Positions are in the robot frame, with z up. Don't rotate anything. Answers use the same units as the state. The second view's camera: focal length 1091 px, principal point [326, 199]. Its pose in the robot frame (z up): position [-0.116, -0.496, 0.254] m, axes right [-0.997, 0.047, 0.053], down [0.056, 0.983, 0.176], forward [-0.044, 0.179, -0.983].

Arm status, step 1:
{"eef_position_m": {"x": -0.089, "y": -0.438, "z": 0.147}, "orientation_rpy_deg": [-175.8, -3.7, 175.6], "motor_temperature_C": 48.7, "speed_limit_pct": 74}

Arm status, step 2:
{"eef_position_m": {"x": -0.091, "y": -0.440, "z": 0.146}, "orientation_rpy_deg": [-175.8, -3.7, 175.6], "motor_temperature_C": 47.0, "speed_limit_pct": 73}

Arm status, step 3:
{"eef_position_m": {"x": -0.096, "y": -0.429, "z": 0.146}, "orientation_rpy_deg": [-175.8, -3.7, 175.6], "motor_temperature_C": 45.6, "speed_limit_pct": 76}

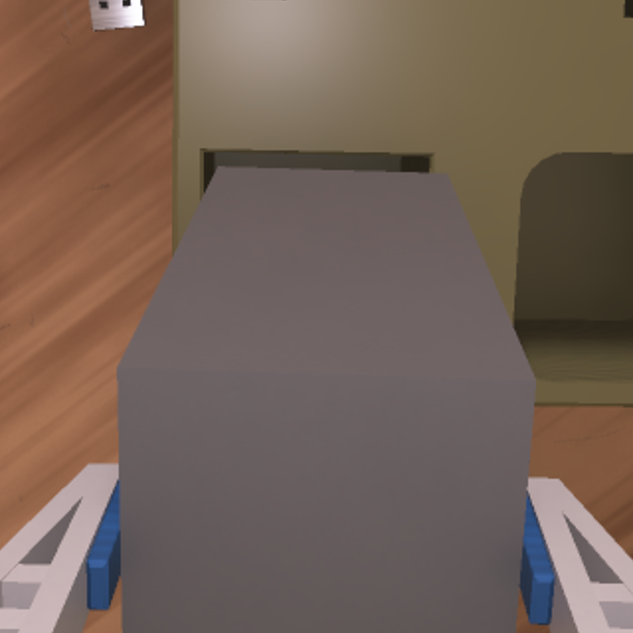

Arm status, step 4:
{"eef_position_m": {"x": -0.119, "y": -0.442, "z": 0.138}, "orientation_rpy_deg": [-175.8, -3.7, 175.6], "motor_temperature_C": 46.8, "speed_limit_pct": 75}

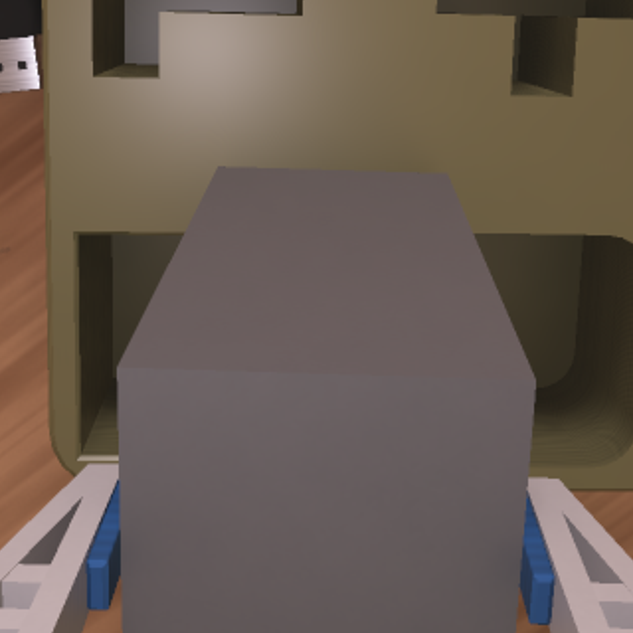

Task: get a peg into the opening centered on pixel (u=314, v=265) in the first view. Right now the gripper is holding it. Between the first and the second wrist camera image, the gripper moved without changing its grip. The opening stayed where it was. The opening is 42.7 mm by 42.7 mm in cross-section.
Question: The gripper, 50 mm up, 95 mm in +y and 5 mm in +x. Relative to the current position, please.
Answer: {"x": 0.005, "y": 0.095, "z": 0.050}
